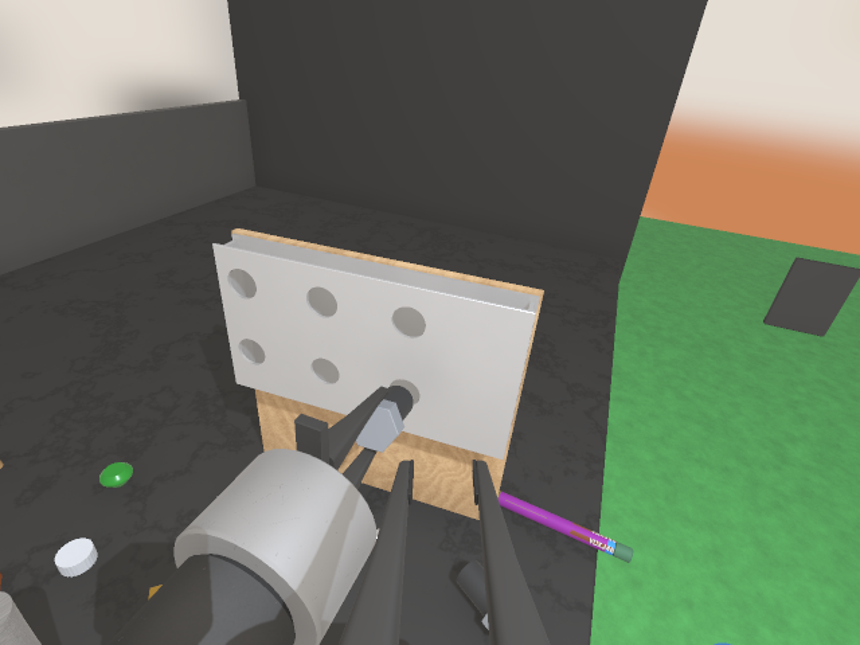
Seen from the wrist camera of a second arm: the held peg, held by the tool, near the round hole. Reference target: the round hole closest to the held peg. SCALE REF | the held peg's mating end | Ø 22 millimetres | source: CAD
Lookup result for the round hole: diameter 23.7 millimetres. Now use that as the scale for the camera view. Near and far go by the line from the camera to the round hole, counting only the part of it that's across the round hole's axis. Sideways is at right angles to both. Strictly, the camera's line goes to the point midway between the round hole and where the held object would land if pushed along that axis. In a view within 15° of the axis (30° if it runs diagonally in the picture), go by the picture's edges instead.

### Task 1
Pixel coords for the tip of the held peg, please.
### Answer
[397, 401]
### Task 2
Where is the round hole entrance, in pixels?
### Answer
[404, 392]
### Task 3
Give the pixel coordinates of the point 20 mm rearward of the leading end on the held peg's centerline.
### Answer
[387, 412]
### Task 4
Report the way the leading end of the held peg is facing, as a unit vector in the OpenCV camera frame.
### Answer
[0.24, -0.18, 0.95]
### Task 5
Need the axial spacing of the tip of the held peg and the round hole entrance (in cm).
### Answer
2.42
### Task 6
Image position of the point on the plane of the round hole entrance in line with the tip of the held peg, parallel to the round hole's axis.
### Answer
[409, 380]
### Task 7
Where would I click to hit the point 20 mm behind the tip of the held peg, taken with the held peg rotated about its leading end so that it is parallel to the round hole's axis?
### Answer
[386, 420]
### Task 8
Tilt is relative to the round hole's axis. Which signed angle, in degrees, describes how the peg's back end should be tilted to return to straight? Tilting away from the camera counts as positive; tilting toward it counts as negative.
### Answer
+18°
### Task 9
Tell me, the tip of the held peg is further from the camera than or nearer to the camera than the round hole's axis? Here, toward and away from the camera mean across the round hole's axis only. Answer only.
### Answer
nearer
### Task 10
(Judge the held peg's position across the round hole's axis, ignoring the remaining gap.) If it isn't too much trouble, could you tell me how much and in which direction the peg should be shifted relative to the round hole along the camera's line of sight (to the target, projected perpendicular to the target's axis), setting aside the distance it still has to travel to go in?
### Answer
13.0 mm away from the camera
